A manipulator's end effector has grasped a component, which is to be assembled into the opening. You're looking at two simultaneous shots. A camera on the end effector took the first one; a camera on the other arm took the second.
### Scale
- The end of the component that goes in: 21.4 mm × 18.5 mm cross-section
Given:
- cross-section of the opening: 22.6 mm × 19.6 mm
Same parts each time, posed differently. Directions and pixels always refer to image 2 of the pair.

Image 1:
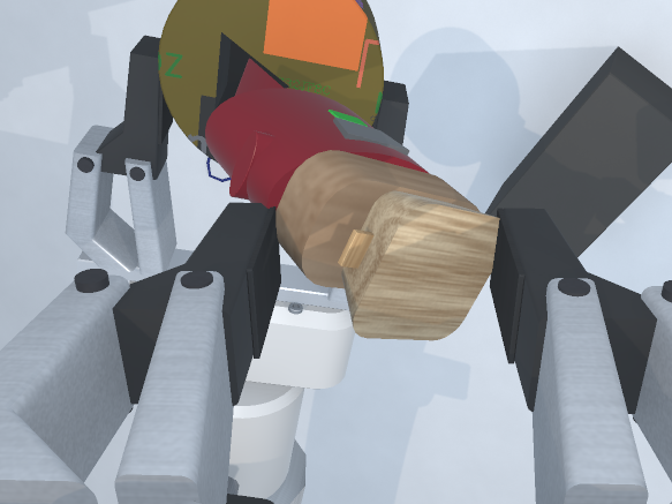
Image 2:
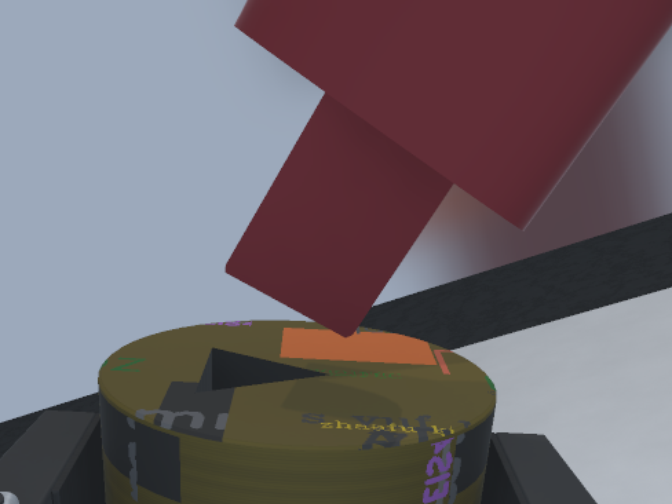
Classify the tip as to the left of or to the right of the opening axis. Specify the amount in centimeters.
Right, 0.48 cm
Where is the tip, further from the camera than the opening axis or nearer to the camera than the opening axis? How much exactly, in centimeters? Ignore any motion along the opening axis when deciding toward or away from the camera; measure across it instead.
Nearer, 0.18 cm
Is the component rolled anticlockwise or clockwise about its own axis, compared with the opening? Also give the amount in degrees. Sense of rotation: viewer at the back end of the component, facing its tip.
Clockwise, 16 degrees

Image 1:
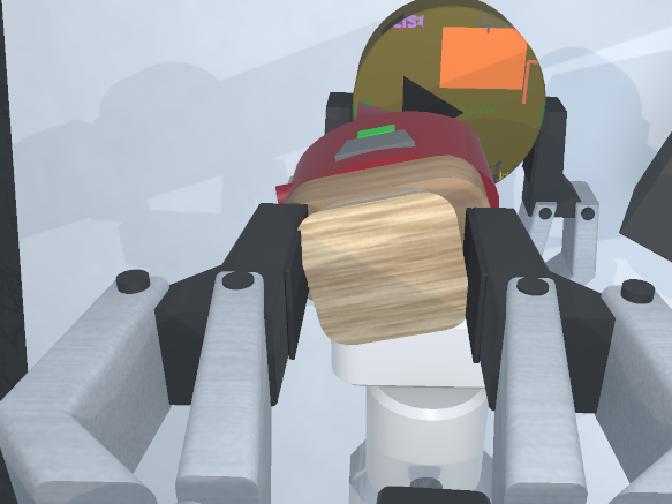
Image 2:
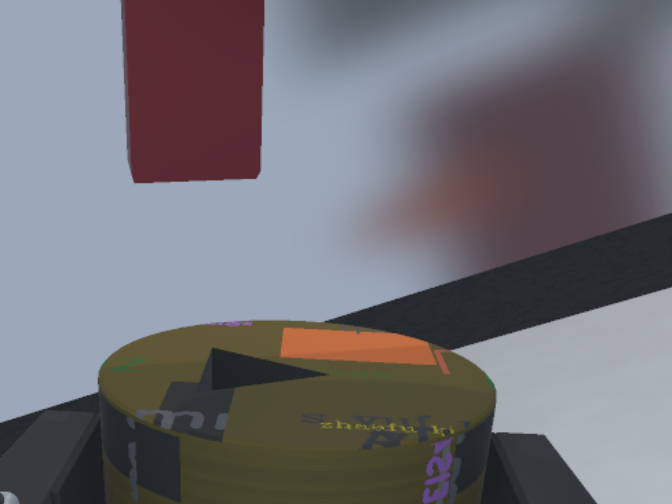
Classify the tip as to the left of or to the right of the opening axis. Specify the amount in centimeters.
Left, 1.06 cm
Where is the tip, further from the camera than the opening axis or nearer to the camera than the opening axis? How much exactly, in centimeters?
Further, 0.28 cm
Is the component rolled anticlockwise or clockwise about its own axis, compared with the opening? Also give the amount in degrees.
Anticlockwise, 12 degrees

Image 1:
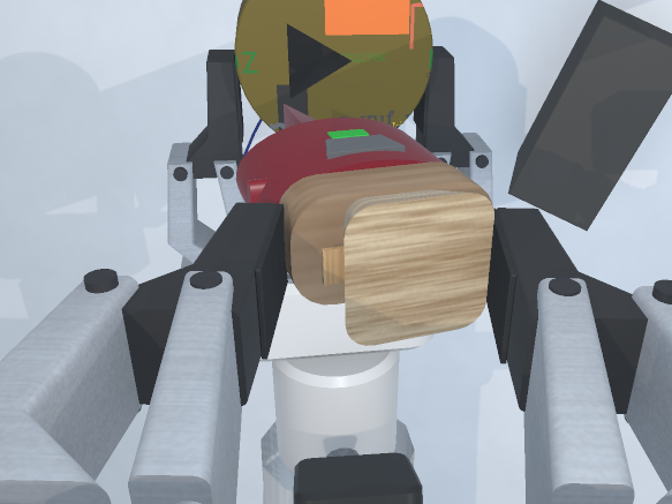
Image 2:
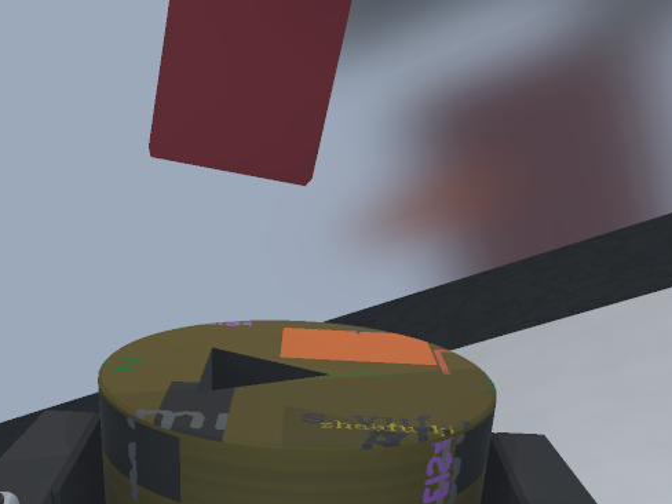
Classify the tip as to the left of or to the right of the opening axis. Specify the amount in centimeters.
Left, 0.49 cm
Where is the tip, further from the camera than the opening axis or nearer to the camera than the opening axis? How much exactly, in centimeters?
Nearer, 1.42 cm
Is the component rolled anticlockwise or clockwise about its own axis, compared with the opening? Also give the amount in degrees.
0 degrees

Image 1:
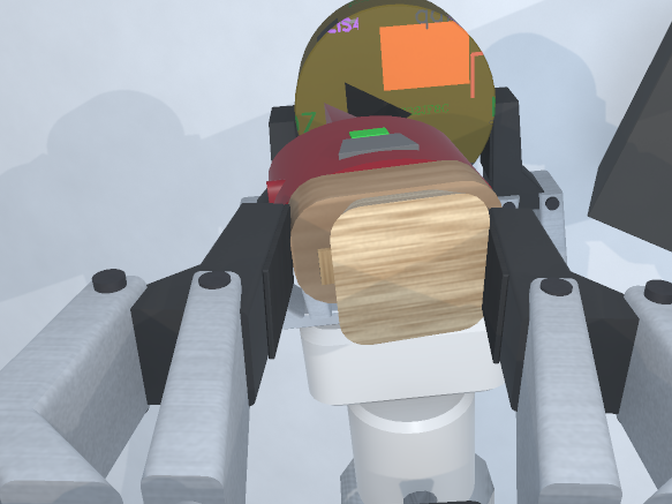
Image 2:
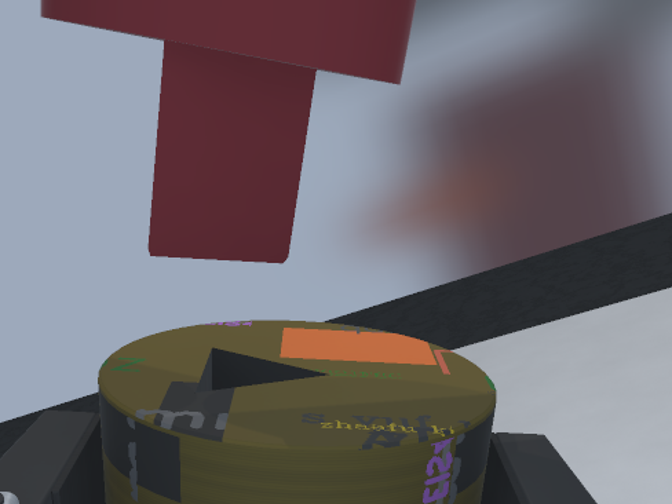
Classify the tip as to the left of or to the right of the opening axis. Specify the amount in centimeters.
Left, 0.66 cm
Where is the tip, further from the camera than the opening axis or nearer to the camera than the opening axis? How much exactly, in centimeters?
Further, 0.08 cm
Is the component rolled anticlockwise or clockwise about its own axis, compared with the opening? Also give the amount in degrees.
0 degrees

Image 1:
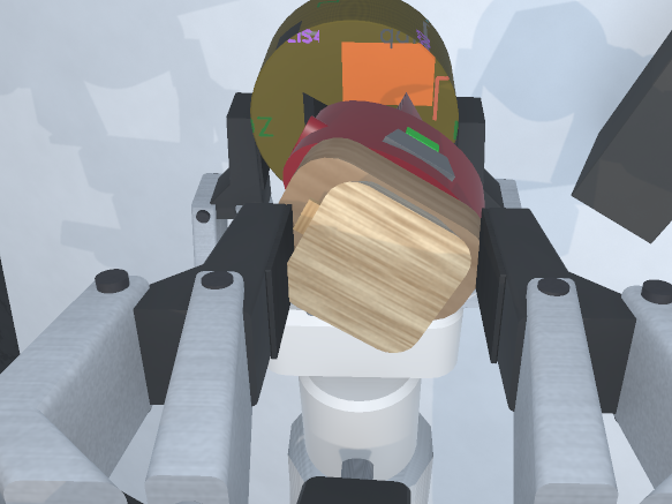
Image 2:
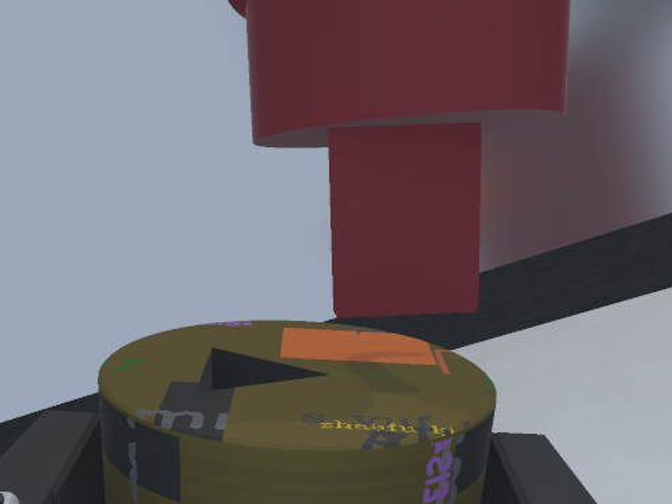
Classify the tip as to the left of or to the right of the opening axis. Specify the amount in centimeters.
Right, 2.31 cm
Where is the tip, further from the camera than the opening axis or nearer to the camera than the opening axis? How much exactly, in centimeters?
Further, 0.40 cm
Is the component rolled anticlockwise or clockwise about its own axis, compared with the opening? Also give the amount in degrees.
Clockwise, 28 degrees

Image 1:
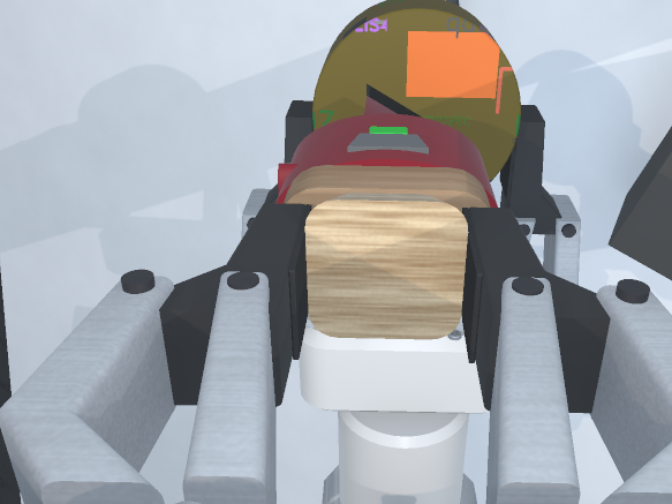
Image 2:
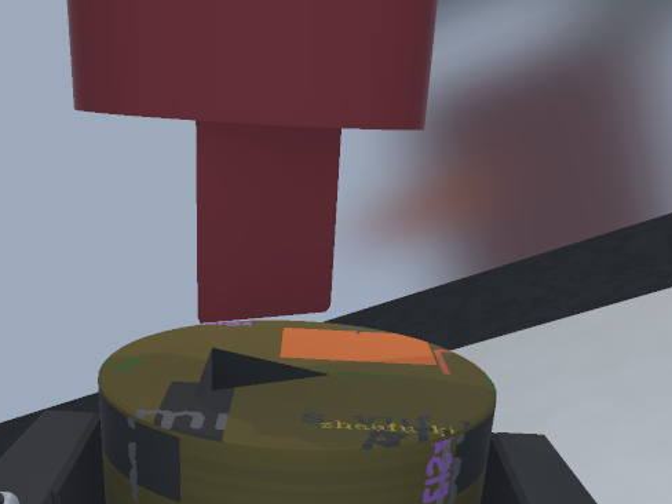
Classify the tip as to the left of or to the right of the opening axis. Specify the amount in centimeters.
0.00 cm
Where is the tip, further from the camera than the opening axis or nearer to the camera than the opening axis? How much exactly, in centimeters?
0.00 cm
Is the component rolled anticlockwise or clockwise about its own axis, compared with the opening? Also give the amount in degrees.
0 degrees
